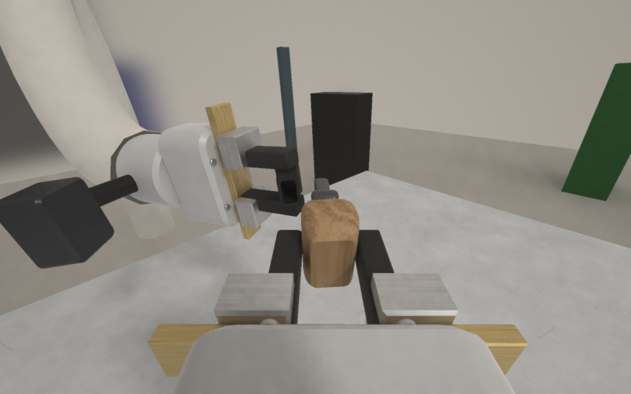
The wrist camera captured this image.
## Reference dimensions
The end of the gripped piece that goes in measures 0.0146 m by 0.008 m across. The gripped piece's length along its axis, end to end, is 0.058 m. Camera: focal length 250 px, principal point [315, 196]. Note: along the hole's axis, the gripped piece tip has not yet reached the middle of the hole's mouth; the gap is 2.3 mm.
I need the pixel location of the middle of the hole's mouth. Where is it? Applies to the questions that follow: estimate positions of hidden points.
[289, 192]
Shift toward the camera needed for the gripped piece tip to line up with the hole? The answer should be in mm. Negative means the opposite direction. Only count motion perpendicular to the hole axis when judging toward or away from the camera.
-1
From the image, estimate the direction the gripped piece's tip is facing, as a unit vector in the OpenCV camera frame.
[-0.06, -0.59, 0.81]
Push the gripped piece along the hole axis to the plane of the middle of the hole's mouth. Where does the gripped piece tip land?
[320, 185]
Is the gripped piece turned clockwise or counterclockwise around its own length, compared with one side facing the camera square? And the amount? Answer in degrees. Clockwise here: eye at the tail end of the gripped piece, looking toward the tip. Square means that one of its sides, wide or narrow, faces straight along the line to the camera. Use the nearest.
clockwise, 7°
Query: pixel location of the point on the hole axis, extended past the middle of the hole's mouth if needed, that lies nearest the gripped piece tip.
[289, 193]
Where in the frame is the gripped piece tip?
[320, 187]
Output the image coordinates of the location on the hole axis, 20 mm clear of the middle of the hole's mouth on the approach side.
[289, 208]
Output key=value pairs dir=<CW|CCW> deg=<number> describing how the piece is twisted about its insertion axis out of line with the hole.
dir=CW deg=5
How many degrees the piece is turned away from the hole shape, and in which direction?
5° clockwise
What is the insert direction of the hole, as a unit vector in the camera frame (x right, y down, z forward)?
[-0.10, -0.46, 0.88]
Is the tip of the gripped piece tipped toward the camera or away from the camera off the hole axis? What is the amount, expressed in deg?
toward, 8°
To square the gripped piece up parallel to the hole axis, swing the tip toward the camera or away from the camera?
away
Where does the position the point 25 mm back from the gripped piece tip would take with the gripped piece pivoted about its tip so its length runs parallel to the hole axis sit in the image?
[326, 208]
